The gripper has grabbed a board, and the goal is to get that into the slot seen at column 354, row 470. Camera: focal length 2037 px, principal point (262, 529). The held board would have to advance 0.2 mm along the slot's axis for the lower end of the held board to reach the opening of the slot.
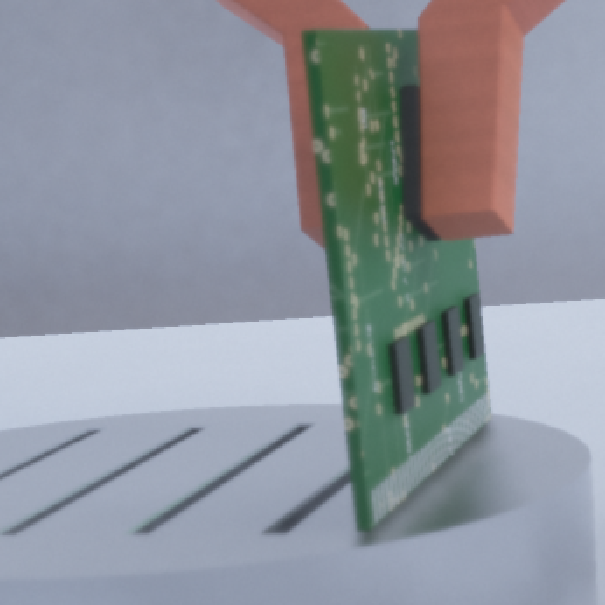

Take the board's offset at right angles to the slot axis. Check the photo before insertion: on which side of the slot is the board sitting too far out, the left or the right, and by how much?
The right, 9.8 mm
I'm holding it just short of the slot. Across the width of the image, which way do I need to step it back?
To the left.
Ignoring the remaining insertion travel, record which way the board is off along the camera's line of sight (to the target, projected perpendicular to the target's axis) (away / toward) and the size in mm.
Toward, 3.4 mm
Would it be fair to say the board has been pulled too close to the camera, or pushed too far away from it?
pulled
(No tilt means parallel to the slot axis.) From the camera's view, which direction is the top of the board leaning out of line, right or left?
Left
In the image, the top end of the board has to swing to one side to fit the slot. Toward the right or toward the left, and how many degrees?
Toward the right, 3°
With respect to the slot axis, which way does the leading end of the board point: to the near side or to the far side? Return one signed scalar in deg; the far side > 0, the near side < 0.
-1
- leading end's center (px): (432, 468)
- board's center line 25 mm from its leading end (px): (412, 267)
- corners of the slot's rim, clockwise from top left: (265, 531), (407, 422), (423, 421), (286, 531)
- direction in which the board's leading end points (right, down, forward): [0.12, 0.97, 0.20]
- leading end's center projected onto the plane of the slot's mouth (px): (432, 470)
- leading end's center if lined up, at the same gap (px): (354, 468)
